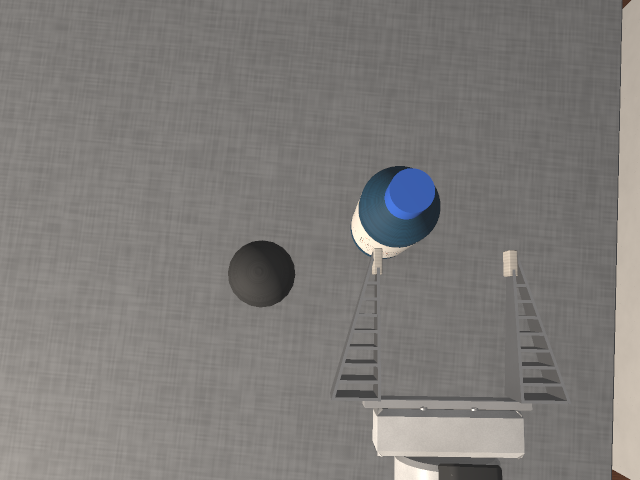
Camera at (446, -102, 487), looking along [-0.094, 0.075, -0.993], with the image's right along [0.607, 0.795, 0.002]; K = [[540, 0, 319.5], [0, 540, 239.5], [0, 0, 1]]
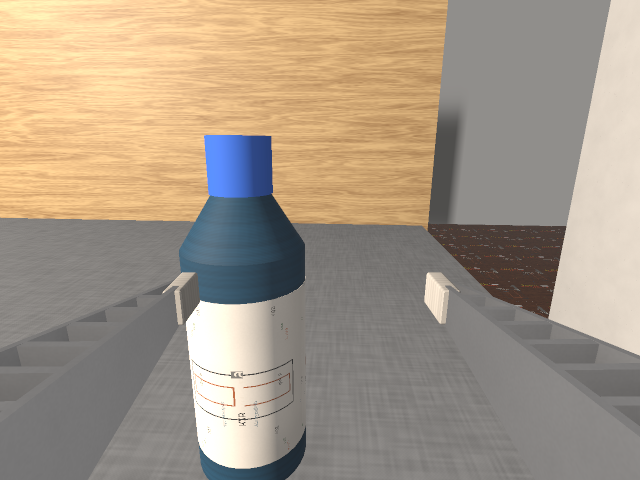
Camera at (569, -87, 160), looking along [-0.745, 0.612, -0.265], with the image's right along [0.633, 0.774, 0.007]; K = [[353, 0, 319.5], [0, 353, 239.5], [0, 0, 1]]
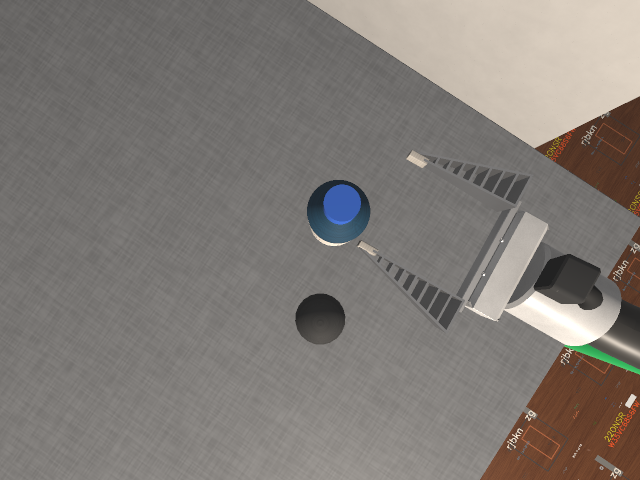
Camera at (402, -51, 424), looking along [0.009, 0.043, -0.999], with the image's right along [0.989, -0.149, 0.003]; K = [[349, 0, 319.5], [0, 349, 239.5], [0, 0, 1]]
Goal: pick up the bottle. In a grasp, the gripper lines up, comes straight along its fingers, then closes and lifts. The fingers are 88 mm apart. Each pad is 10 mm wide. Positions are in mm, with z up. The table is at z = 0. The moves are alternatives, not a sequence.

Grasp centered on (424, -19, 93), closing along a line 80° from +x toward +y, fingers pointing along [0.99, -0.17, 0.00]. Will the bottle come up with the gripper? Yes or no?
Yes

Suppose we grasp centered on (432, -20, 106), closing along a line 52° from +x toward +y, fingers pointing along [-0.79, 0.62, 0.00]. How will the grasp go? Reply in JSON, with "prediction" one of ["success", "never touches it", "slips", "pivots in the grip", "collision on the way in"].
{"prediction": "success"}
